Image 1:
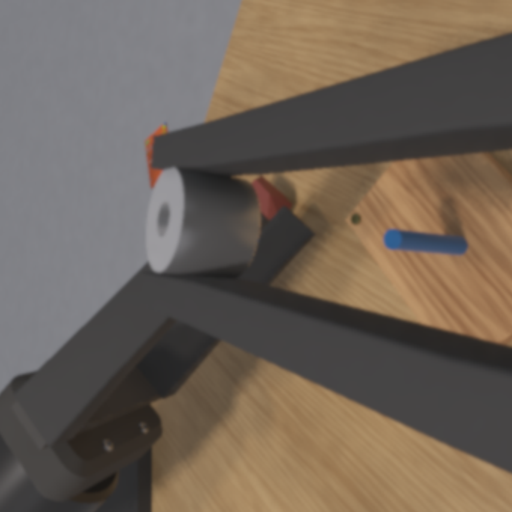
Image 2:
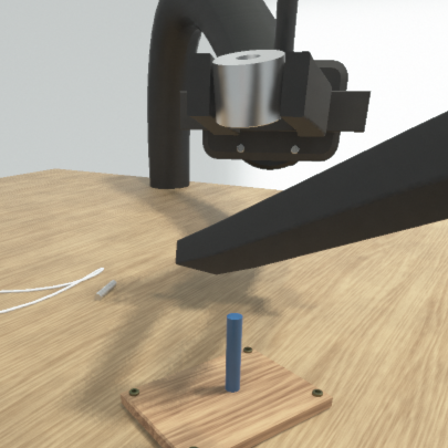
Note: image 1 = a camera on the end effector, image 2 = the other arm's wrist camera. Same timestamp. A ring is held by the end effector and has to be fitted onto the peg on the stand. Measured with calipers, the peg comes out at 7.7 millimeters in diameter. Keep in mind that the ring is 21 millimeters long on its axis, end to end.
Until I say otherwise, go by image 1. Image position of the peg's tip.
[392, 239]
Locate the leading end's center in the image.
[236, 228]
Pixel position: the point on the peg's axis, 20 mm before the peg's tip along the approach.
[354, 235]
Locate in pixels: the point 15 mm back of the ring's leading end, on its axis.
[183, 221]
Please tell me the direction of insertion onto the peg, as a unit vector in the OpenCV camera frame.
[0.83, 0.09, 0.55]
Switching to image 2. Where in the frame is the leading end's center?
[249, 117]
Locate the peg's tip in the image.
[234, 316]
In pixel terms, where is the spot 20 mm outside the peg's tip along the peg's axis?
[235, 275]
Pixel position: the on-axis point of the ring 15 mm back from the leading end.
[248, 74]
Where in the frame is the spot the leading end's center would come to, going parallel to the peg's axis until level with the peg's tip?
[242, 305]
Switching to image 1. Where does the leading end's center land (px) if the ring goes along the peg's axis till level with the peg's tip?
[425, 246]
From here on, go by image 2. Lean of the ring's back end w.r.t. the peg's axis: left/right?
left
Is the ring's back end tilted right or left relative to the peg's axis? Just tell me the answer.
left
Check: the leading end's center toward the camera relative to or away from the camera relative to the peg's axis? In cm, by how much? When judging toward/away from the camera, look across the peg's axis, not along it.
1.32 cm away
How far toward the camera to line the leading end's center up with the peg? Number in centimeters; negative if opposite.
1.32
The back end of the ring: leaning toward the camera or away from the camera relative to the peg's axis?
toward
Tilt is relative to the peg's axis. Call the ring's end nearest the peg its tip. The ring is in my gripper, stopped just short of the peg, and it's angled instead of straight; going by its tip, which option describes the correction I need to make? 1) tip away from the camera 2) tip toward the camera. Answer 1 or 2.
2
